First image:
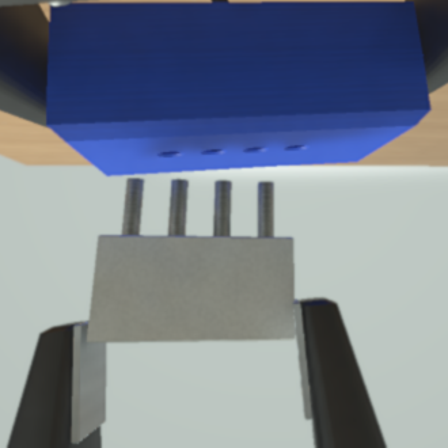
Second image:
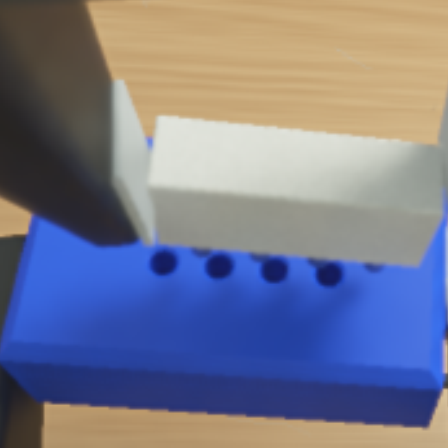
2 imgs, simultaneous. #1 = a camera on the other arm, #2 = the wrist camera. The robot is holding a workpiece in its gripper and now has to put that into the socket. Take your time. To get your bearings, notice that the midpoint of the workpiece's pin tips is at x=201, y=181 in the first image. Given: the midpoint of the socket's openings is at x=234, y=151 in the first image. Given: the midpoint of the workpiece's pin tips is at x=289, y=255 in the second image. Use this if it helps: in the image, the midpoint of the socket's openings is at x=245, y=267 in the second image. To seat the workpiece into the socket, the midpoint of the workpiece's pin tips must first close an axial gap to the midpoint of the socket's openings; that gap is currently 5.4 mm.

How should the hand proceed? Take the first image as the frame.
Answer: Tilt the workpiece's rear end 5 deg to the right and 3 deg further from the camera, pivoting on its leading end. Move the workpiece 6.5 mm to the right. Then guide it straight in.
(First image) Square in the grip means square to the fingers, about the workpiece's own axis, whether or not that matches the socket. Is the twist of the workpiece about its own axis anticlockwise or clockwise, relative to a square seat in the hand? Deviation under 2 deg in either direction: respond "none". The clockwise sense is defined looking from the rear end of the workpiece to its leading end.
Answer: clockwise
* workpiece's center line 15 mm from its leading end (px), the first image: x=197, y=264
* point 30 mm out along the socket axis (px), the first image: x=245, y=317
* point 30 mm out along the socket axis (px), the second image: x=225, y=157
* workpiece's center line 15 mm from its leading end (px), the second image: x=295, y=209
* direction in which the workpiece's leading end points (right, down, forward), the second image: [-0.14, 0.37, 0.92]
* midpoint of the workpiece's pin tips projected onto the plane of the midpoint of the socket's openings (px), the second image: x=290, y=271
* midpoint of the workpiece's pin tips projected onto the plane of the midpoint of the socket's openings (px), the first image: x=200, y=152
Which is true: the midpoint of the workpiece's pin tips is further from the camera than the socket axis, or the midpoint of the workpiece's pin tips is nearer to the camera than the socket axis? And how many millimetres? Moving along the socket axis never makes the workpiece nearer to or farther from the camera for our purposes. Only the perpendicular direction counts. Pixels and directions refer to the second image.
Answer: 1.6 mm nearer
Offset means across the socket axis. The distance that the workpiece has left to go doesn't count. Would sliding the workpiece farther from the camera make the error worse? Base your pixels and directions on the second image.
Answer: No
